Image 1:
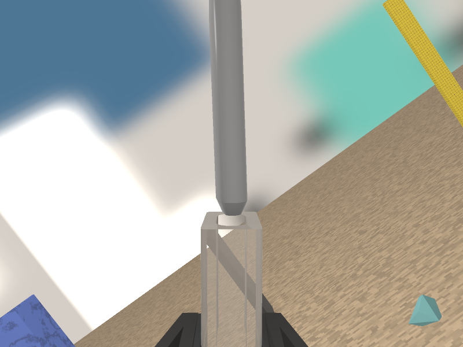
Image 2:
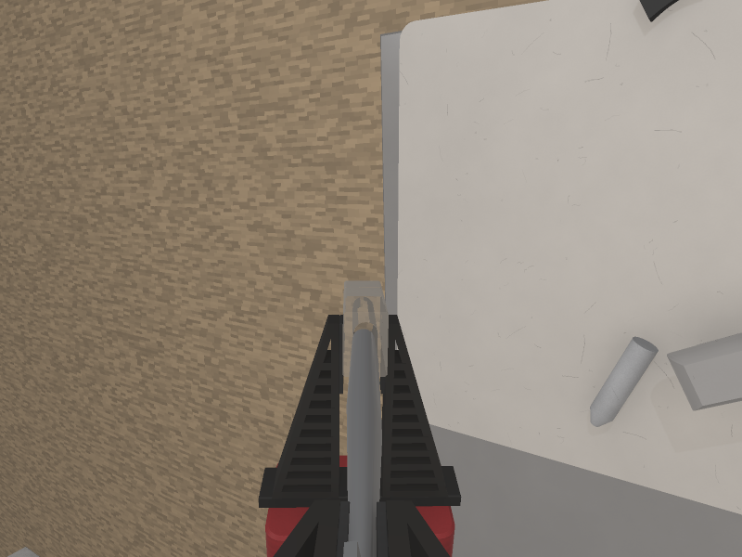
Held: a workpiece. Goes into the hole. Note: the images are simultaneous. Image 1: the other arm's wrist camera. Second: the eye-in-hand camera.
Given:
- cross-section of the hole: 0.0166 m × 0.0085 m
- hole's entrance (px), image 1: [231, 219]
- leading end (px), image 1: [231, 212]
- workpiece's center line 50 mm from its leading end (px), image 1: [225, 33]
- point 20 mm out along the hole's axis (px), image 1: [231, 149]
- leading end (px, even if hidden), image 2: [365, 346]
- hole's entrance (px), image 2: [365, 344]
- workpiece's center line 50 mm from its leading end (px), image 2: [364, 412]
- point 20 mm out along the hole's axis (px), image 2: [367, 366]
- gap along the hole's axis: 1.9 mm
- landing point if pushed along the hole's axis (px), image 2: [365, 344]
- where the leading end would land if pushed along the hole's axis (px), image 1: [231, 219]

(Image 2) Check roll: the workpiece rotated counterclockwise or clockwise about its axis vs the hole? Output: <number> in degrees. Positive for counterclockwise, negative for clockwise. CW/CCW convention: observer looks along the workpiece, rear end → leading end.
11.1

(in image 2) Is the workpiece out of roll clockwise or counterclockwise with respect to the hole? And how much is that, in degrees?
counterclockwise, 11.1°

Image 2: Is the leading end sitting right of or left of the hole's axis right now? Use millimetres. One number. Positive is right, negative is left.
0.0

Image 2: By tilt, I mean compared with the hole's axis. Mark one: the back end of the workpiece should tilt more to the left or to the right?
right

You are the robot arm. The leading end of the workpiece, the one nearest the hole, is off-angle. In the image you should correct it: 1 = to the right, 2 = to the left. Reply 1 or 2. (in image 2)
2

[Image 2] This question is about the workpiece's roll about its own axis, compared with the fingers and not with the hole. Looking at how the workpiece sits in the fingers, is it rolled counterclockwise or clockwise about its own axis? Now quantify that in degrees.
counterclockwise, 11.1°

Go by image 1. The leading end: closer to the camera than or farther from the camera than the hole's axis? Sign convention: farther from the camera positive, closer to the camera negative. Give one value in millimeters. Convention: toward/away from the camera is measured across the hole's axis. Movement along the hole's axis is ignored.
0.1
